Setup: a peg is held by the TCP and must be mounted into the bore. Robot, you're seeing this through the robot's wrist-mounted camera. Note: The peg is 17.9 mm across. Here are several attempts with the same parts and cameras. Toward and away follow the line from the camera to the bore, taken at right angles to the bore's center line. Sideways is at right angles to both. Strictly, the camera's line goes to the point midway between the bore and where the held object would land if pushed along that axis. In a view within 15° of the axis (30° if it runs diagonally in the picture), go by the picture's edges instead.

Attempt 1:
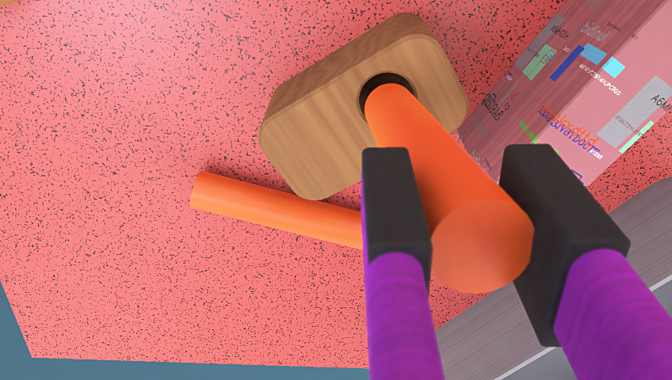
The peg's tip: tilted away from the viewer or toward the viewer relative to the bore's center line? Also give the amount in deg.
6° away
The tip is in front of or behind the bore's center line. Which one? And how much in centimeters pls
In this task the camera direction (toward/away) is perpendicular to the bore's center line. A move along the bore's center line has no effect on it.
0.21 cm behind
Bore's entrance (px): (386, 100)

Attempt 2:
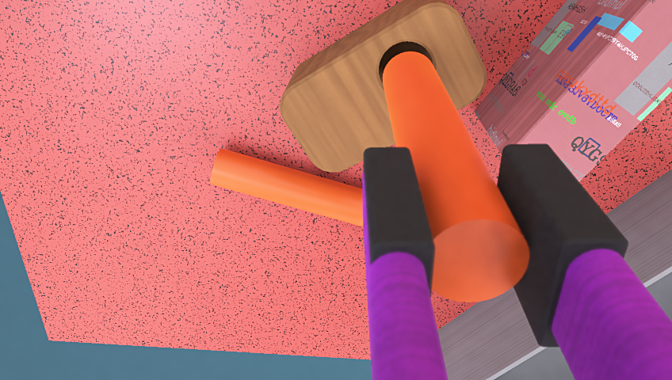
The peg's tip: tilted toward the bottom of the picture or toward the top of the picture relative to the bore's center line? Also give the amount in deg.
3° up
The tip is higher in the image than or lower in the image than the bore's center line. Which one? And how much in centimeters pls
0.02 cm higher
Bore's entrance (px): (406, 69)

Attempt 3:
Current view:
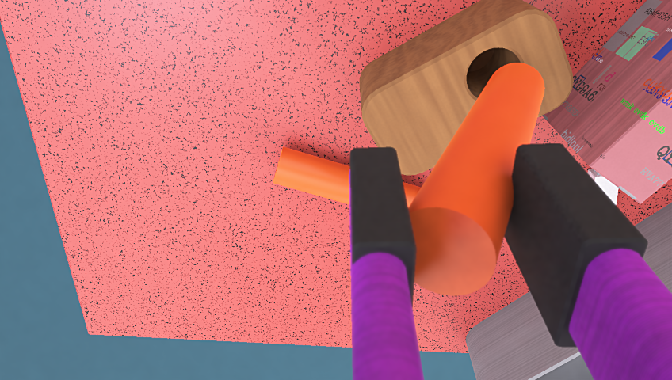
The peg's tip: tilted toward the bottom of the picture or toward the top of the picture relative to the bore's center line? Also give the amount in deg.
1° down
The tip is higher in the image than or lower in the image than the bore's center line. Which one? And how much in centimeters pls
0.06 cm higher
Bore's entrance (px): (494, 75)

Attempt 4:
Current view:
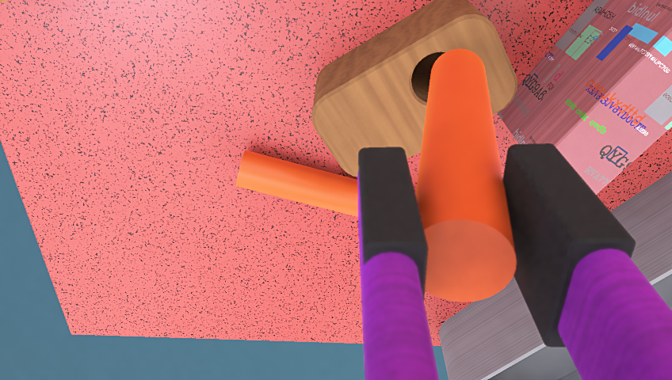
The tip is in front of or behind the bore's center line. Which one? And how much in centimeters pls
0.31 cm in front
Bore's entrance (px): (438, 79)

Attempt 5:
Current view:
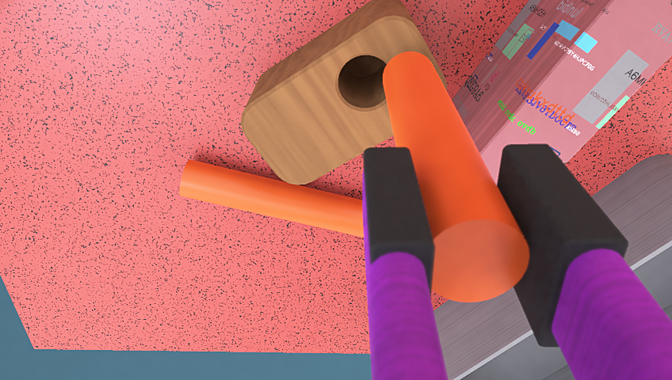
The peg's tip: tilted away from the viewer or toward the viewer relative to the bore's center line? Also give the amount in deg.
0°
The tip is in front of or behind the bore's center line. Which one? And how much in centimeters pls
0.04 cm in front
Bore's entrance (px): (365, 83)

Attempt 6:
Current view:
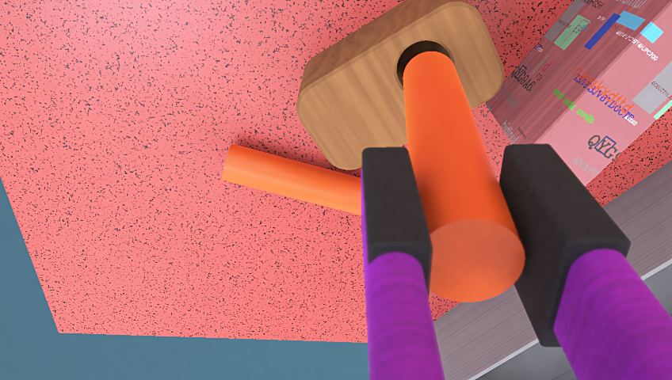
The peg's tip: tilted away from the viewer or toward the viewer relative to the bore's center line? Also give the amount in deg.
2° away
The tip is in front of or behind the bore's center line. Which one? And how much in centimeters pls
0.04 cm in front
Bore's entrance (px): (424, 68)

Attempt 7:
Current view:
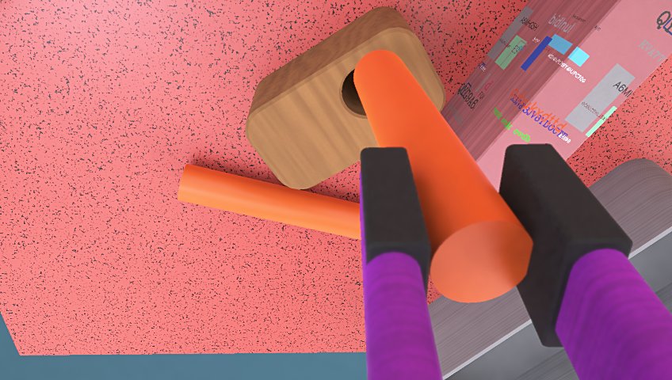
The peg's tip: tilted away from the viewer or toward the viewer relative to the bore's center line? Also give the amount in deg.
1° toward
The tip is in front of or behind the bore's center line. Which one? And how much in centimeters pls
0.85 cm in front
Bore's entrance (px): (368, 91)

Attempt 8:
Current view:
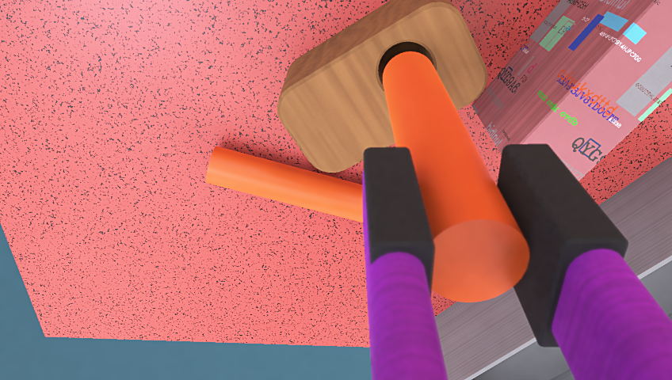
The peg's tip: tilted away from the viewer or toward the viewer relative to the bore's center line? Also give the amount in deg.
0°
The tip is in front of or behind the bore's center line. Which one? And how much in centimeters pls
0.00 cm
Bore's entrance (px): (406, 70)
